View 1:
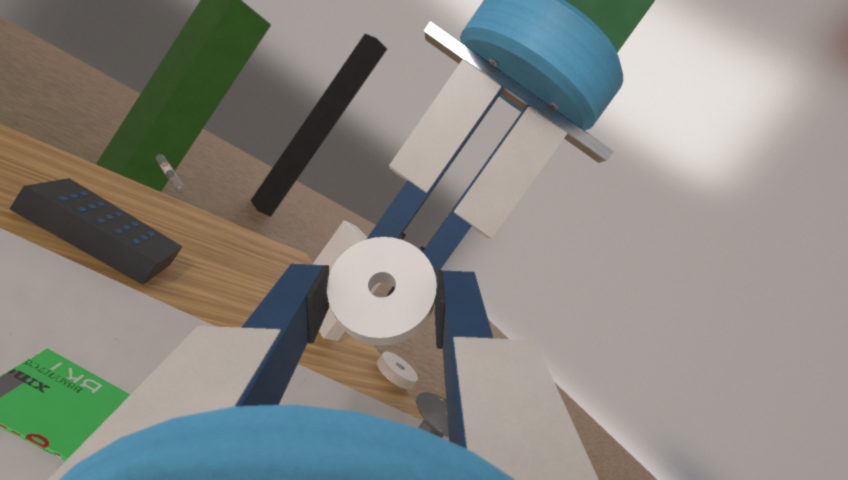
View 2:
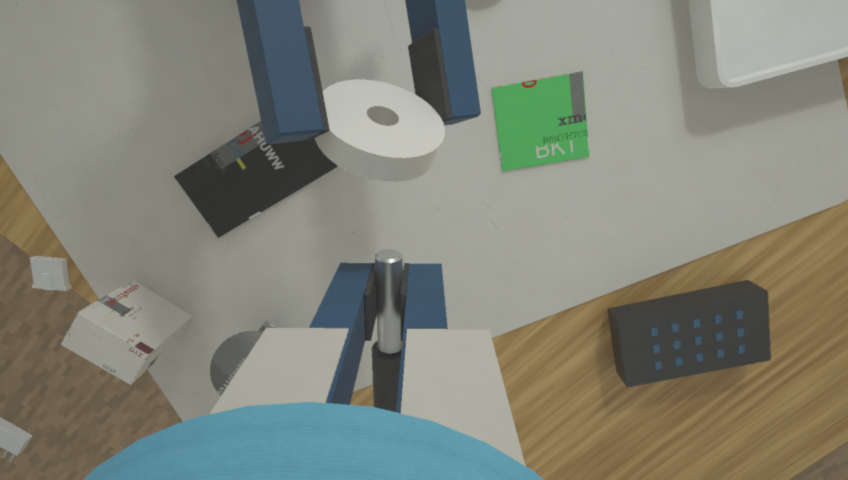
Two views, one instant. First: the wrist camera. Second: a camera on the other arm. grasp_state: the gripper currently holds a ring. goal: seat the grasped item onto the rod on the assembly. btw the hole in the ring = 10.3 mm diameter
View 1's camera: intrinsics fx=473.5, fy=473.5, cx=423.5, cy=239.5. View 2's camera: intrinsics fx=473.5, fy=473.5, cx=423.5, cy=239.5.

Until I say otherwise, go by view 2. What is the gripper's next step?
Swing the ring's back end 13.0° left and 24.0° away from the camera, pivoting on its leading end. Move the ring 3 mm right and 6 mm towards the camera. Then guide it straight on.
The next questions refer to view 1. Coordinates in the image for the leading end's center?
(383, 294)
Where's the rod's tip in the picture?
(389, 272)
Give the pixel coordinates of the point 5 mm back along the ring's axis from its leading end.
(382, 289)
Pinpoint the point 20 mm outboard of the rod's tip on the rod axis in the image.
(387, 274)
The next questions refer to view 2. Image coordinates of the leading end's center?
(376, 140)
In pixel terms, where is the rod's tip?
(388, 254)
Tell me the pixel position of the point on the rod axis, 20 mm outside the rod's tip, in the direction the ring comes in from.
(387, 198)
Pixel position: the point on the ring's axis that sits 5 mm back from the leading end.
(380, 127)
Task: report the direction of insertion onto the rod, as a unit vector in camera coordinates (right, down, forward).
[-0.01, 0.91, 0.41]
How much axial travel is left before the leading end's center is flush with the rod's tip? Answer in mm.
38 mm
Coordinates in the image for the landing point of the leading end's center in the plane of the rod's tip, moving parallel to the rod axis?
(379, 246)
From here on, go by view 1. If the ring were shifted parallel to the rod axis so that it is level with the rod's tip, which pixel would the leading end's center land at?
(389, 287)
